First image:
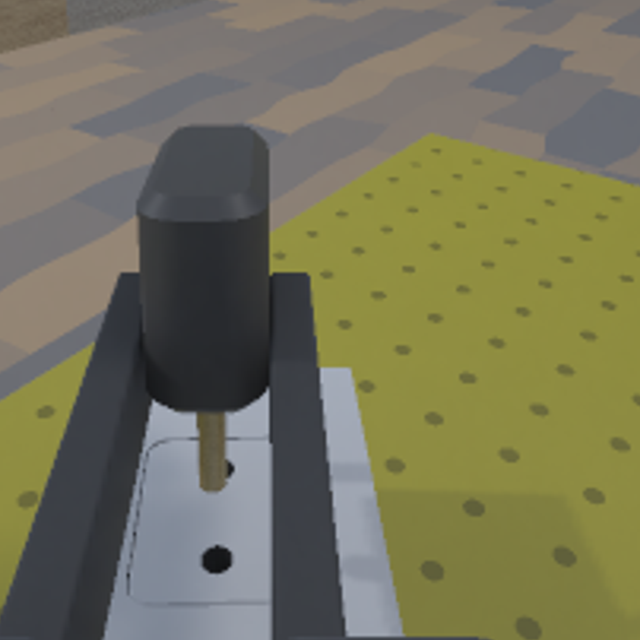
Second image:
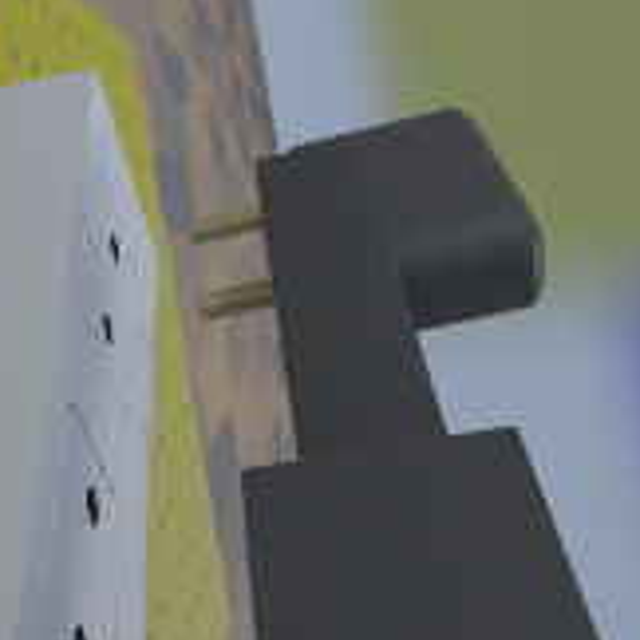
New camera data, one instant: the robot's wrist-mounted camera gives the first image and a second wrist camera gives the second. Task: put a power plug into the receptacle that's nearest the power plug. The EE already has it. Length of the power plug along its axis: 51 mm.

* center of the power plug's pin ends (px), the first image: (216,444)
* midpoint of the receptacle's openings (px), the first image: (218,511)
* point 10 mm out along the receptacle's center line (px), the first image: (217,466)
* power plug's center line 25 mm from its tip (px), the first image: (213,310)
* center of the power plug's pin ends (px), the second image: (192,269)
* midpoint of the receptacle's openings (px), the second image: (111,287)
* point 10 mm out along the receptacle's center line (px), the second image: (170,277)
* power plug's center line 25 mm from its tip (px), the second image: (343,234)
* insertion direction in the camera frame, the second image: [-0.97, 0.18, 0.16]
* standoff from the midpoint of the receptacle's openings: 13.7 mm
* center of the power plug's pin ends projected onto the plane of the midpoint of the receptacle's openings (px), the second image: (112,283)
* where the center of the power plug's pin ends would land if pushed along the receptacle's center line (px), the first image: (218,507)

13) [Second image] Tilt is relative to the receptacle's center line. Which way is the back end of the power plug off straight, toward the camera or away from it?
Away from the camera, by 3.6°.

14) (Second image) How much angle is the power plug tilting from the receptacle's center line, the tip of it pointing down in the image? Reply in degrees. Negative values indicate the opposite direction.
3.7

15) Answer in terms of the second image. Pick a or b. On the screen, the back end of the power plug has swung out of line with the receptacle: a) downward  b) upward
b

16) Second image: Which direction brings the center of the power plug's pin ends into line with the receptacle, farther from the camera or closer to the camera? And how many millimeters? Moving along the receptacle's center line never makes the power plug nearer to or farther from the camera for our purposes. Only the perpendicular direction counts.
0.7 mm closer

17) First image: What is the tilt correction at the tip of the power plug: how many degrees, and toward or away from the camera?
5.2° away from the camera

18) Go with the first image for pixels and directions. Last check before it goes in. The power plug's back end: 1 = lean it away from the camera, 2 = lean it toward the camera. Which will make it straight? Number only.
2

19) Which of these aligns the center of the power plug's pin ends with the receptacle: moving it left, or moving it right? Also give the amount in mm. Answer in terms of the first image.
0.0 mm
